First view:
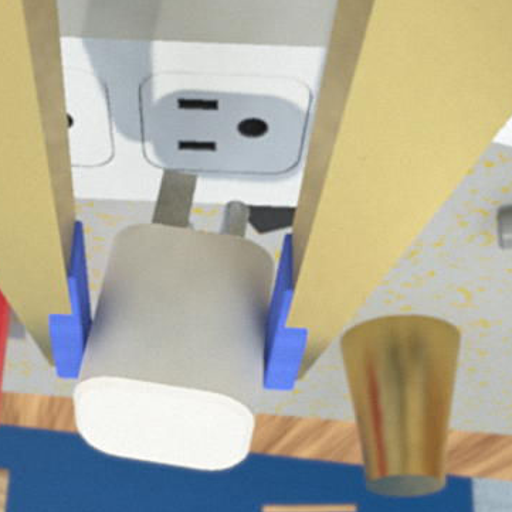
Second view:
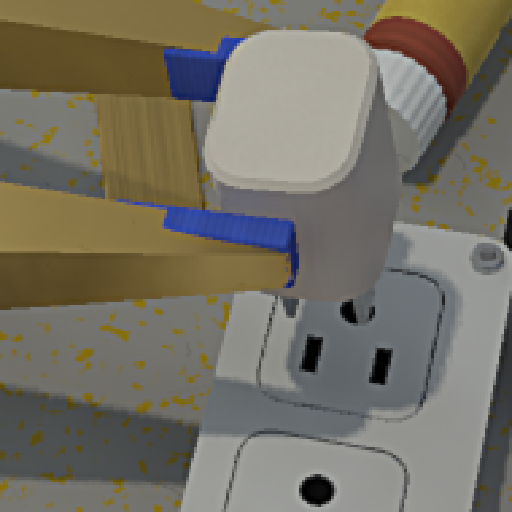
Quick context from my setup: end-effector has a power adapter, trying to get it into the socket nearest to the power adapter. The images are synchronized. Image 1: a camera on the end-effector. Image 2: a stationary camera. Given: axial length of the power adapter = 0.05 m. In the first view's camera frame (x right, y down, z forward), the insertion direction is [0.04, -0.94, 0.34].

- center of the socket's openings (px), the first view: (223, 126)
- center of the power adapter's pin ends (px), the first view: (206, 202)
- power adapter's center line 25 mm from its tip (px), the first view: (185, 306)
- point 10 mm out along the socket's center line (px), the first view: (221, 169)
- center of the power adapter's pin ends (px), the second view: (337, 280)
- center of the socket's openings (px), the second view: (351, 336)
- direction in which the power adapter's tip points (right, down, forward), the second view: [0.22, 0.36, 0.91]
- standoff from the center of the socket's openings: 20.0 mm
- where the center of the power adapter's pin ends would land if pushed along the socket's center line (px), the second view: (331, 346)
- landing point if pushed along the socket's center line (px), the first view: (209, 115)
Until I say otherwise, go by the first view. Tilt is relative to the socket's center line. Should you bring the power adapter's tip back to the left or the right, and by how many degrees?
The left, 6.3°
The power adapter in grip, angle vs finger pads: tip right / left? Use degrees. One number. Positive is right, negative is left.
6.5
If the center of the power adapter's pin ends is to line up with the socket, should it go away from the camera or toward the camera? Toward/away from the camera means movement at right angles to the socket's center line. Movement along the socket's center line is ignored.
away
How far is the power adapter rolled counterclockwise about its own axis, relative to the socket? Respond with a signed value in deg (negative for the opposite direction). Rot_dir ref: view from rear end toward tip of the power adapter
-1.7
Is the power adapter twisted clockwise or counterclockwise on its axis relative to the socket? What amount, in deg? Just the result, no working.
1.7 deg clockwise
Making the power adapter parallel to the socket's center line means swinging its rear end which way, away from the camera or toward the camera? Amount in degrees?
10.2 deg away
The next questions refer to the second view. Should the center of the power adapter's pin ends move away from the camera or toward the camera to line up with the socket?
away
